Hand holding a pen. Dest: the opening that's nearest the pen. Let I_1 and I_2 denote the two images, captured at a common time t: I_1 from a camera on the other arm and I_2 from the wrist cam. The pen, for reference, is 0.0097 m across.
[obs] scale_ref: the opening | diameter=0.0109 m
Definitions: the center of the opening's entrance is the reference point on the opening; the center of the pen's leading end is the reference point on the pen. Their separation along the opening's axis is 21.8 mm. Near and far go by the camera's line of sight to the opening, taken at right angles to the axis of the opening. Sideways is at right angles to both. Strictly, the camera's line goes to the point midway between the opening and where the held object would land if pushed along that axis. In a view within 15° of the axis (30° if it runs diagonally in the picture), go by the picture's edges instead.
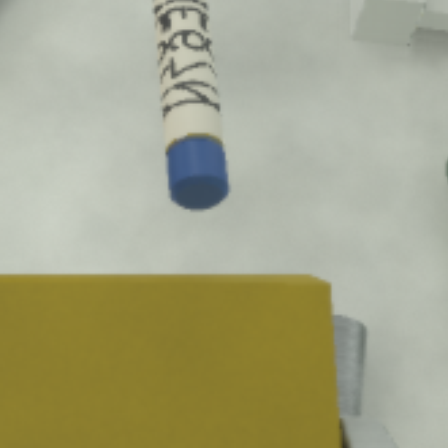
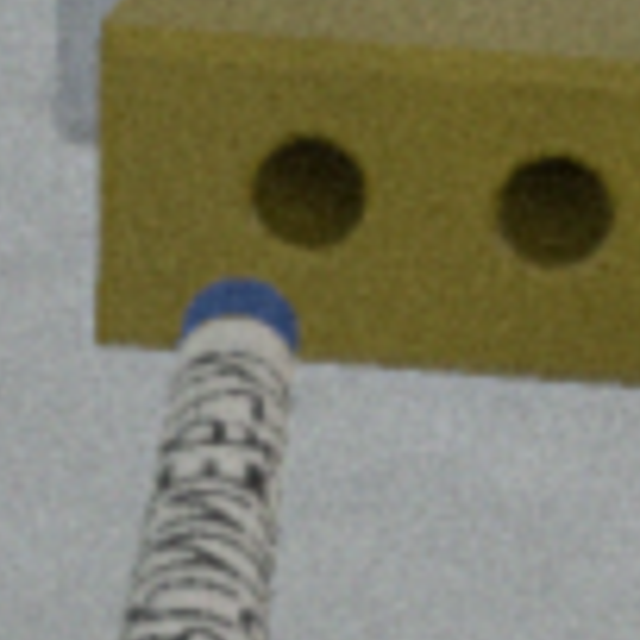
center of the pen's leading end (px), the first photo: (199, 197)
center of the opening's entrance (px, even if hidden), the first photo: (180, 310)
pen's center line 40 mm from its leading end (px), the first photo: (181, 12)
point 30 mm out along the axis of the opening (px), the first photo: (181, 137)
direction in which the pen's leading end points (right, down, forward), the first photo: [0.08, 0.85, -0.52]
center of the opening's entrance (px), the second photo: (308, 197)
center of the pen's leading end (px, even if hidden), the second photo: (241, 325)
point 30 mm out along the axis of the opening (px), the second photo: (264, 305)
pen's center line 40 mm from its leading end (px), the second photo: (205, 561)
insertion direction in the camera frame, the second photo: [0.08, -0.32, 0.94]
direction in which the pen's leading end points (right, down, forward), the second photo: [0.00, -0.40, 0.92]
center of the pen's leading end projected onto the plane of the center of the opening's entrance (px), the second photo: (274, 246)
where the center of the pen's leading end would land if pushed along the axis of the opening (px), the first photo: (200, 323)
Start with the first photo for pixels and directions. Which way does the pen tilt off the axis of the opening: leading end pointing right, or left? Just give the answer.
right
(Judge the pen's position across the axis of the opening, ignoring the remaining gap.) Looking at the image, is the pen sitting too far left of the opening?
No
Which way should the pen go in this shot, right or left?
It should go left.
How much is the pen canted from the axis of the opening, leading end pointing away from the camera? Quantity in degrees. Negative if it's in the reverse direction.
-4
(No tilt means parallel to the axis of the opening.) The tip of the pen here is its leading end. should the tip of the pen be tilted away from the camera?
yes
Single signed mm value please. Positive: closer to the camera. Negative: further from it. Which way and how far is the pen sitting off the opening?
-5.0
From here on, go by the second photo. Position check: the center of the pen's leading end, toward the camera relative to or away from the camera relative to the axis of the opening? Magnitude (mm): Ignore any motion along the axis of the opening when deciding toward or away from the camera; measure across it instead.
away, 5.7 mm
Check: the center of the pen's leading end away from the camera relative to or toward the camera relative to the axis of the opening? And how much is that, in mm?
away, 5.7 mm
